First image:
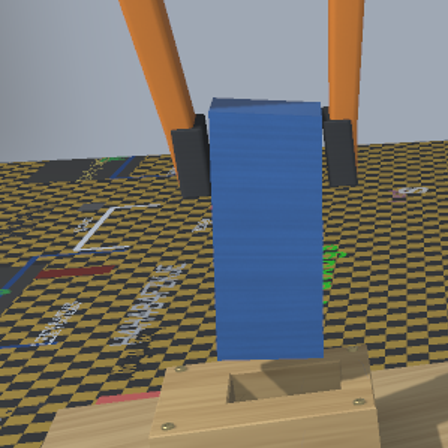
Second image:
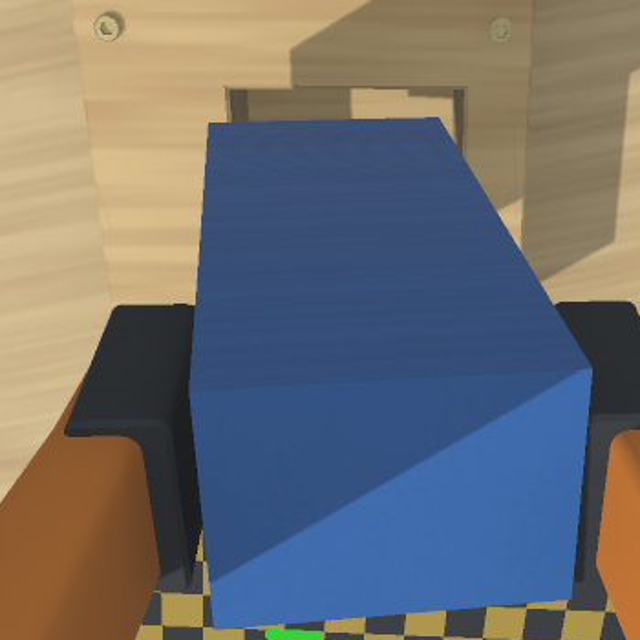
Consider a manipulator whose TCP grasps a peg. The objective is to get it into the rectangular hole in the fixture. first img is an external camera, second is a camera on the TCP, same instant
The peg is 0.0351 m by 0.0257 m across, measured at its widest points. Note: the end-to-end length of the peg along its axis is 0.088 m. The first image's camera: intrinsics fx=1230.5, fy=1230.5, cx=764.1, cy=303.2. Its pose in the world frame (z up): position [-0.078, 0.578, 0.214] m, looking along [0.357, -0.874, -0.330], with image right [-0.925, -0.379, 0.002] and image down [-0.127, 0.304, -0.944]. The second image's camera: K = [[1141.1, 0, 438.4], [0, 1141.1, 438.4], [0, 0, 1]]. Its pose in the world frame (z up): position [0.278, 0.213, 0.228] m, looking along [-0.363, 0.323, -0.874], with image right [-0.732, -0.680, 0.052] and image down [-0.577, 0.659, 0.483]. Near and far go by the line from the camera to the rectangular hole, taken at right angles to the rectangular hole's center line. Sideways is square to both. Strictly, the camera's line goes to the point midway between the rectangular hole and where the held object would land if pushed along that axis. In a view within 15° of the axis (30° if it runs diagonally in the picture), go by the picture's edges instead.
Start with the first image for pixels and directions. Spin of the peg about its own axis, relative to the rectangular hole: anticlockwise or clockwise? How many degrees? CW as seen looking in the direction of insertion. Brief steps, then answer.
Across its tip, its midline runs from (219, 347) to (322, 345)
Matched to the rectangular hole, that would run from (219, 347) to (322, 345)
So it's rolled about 0°
Answer: 0°
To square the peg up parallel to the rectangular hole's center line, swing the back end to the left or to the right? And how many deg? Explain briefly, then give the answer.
Tip at (271, 346)
50 mm back along its center line: (268, 214)
If it were straight, that would be at (253, 213)
The difference has a component of 15.6 px to the right
At about 3.06 px/mm, that's 15.6 / 3.06 = 5.1 mm
Its back end leans asin(5.1 / 50) = 6° that way, so its tip points to the left
Answer: 6° left
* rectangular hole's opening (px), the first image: (285, 380)
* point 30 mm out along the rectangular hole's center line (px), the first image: (275, 304)
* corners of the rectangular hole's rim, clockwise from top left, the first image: (231, 373), (338, 360), (341, 388), (227, 402)
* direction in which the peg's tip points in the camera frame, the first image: [-0.11, 0.94, 0.31]
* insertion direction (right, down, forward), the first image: [0.00, 0.94, 0.33]
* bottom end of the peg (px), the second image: (327, 201)
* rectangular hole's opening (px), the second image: (349, 177)
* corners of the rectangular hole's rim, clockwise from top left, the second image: (228, 89), (464, 90), (460, 258), (241, 259)
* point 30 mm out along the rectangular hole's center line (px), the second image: (346, 235)
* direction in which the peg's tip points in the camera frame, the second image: [-0.15, -0.49, 0.86]
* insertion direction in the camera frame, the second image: [-0.05, -0.48, 0.87]
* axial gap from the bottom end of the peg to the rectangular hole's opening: 14.0 mm
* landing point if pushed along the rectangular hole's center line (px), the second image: (330, 176)
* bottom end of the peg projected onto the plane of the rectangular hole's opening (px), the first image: (276, 381)
